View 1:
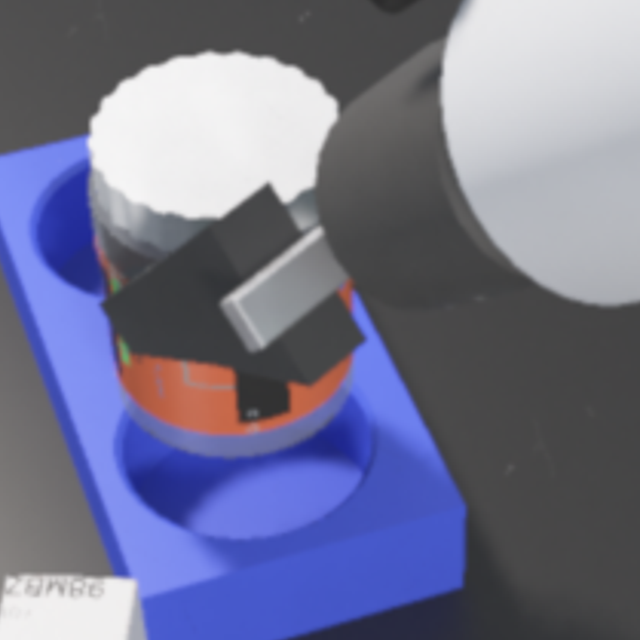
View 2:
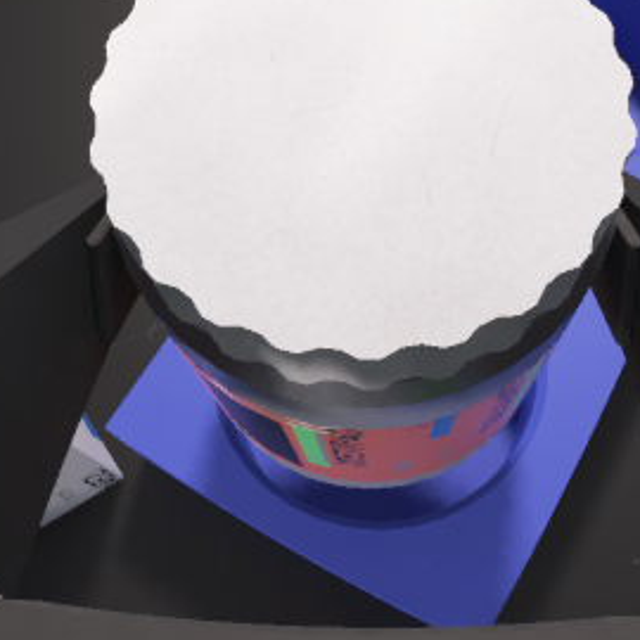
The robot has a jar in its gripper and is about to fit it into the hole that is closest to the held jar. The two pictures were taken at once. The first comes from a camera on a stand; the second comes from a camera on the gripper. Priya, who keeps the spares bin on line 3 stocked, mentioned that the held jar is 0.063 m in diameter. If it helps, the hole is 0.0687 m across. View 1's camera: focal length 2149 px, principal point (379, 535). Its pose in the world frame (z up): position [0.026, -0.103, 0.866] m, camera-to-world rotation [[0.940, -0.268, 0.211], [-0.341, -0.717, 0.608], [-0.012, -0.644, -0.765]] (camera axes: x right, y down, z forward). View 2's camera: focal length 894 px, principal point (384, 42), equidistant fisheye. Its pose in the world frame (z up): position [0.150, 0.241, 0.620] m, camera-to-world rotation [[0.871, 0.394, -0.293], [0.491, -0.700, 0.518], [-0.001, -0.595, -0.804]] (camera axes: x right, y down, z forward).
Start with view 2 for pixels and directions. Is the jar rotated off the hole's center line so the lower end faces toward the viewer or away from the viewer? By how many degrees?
0.4° away

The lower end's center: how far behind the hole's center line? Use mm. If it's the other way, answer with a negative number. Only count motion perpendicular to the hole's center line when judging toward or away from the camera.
0

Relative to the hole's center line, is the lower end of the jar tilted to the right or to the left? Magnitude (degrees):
0.1° left

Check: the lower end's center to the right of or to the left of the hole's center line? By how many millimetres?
2 mm left

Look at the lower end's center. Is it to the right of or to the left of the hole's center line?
left
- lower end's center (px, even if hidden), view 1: (236, 374)
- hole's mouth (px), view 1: (246, 438)
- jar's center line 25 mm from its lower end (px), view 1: (230, 305)
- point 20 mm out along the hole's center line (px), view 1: (241, 387)
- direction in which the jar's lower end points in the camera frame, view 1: [0.01, 0.64, 0.77]
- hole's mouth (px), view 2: (379, 363)
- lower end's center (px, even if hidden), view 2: (370, 324)
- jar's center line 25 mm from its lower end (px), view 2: (368, 277)
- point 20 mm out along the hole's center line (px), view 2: (379, 335)
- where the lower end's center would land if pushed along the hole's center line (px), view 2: (372, 363)
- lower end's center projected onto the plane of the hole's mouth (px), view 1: (242, 441)
